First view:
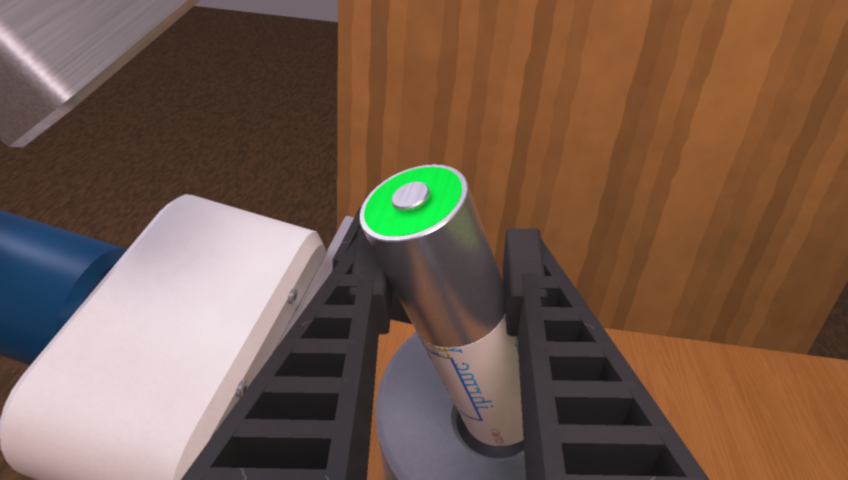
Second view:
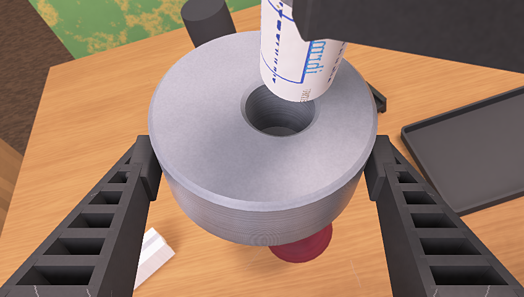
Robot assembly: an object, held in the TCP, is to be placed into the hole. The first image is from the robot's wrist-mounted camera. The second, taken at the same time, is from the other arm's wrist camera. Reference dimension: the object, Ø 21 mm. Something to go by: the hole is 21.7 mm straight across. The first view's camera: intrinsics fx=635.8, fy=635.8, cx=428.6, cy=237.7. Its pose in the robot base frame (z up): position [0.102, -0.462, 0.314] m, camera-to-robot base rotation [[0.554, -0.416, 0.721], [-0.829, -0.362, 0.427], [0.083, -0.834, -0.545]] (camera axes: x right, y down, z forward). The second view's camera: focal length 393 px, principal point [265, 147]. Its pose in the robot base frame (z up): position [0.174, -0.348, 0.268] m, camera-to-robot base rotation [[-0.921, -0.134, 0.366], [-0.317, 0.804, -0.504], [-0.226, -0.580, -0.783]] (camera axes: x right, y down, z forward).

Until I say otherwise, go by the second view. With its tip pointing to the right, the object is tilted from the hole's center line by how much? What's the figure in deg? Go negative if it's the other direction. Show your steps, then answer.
Tip at [297, 67]
10 mm back along its center line: [301, 48]
If it were straight, that would be at [300, 39]
The difference has a component of 1.7 px to the right
At about 3.9 px/mm, that's 1.7 / 3.9 = 0.4 mm
Its back end leans asin(0.4 / 10) = 2° that way, so its tip points to the left
Final answer: -2
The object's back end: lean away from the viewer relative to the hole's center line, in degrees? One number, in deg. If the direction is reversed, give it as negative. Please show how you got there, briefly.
If it were straight, the object would be seen about 46° from end-on
It's seen about 29° from end-on
Its back end leans 46 - 29 = 17° toward the viewer, so its tip points away from the viewer
Final answer: -17
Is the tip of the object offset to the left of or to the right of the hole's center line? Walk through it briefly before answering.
Tip at [297, 67], hole at [280, 104]
Gap along the axis ≈ 13.4 mm
Pushed straight in, it lands at [294, 99]
Its miss has a component of 13.5 px to the right
Scale that way ≈ 3.27 px/mm
Offset = 13.5 / 3.27 = 4.1 mm
Final answer: right
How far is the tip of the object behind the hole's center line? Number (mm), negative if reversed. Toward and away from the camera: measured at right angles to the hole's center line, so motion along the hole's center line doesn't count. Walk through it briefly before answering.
The second view: tip at [297, 67], hole at [280, 104]
The first view: tip at [504, 408], hole at [496, 417]
Let g be the gap along the axis, d the offset away from the second view's camera, and s the offset to the right in the second view
s ≈ 4.1 mm
In the second view it looks 10.4 mm out along the axis: 0.65 g + 0.76 d - 0.02 s = 10.4
In the first view it looks 1.7 mm across the axis (right is positive): 0.98 d - 0.19 s = 1.7
Solving: g = 13.2 mm, d = 2.5 mm
Final answer: 2.5
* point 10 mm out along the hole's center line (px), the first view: [498, 398]
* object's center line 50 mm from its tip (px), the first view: [444, 273]
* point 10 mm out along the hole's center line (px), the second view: [281, 81]
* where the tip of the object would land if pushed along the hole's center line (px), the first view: [500, 434]
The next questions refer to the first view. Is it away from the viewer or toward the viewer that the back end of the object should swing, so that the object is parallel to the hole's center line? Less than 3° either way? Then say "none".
none
